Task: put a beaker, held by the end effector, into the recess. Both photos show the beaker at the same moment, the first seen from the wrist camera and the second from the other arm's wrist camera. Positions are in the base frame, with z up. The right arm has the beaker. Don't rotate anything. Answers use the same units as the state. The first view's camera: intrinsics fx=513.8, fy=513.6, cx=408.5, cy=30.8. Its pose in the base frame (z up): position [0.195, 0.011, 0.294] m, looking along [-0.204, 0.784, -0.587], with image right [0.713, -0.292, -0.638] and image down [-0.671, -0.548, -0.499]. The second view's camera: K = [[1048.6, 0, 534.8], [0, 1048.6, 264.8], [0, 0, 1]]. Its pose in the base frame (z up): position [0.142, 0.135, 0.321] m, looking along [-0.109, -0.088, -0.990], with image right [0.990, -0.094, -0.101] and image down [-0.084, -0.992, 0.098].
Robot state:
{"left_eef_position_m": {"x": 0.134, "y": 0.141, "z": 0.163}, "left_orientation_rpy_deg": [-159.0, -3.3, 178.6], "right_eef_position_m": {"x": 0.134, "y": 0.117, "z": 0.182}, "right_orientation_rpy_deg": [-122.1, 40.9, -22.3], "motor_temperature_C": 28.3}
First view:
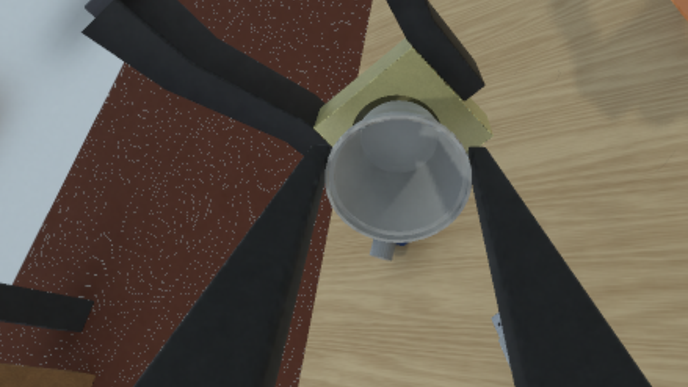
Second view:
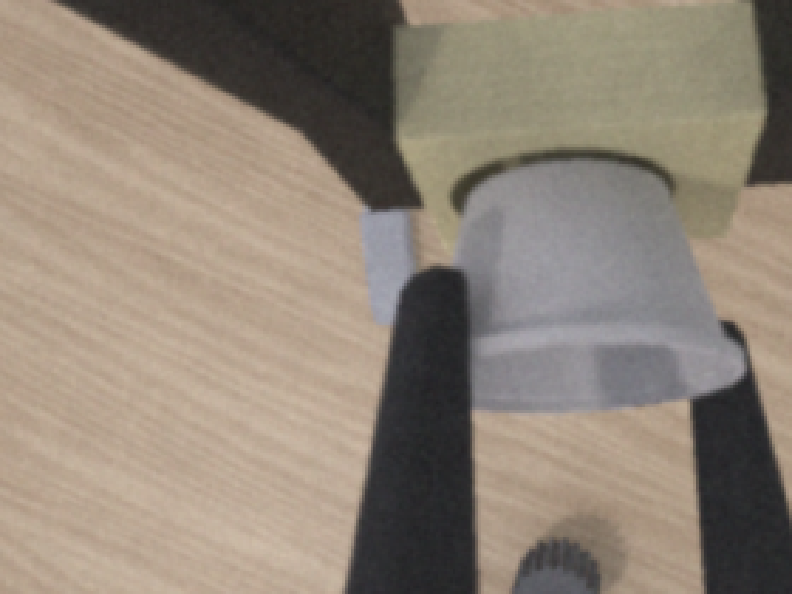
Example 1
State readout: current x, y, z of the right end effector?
{"x": 0.134, "y": 0.117, "z": 0.182}
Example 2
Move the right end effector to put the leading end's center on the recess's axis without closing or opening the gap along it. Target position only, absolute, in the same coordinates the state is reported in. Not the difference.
{"x": 0.133, "y": 0.117, "z": 0.183}
